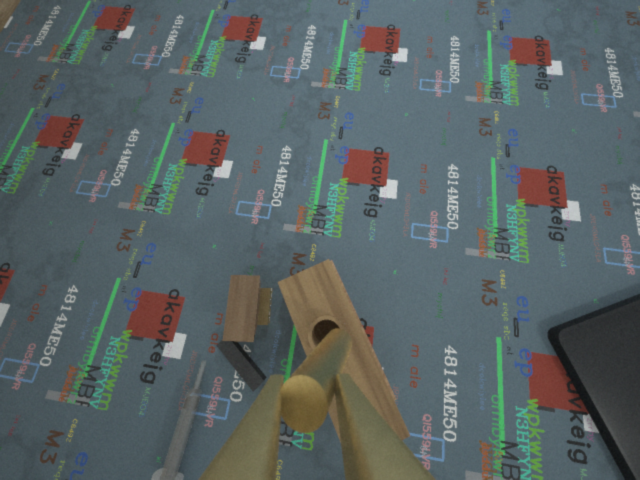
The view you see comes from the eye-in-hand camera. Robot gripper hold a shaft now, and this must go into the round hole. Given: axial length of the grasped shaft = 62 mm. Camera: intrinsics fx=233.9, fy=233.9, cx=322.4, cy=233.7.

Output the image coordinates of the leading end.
(338, 342)
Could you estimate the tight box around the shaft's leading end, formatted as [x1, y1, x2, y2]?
[325, 328, 352, 356]
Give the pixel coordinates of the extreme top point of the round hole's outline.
(326, 319)
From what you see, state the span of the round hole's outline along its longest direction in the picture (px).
32 px
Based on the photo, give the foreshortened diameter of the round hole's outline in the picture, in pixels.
30 px
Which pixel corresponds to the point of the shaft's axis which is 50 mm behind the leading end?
(314, 383)
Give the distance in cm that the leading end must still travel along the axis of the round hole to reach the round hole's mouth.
Can't tell exactly when looking along the axis: roughly 0.8 to 2.4 cm. A side view would help.
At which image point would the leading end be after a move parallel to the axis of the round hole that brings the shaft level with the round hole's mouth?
(337, 338)
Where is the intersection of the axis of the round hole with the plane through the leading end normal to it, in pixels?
(326, 339)
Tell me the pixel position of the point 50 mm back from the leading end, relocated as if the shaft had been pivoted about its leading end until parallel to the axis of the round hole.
(344, 374)
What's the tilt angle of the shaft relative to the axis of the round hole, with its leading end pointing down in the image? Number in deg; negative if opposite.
-4
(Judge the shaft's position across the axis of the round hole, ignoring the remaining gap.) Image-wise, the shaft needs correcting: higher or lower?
Higher
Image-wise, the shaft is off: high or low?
Low
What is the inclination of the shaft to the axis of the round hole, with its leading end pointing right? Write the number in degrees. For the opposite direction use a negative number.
+11
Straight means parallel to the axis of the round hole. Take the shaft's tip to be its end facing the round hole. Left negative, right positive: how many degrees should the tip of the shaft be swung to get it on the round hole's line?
-11°
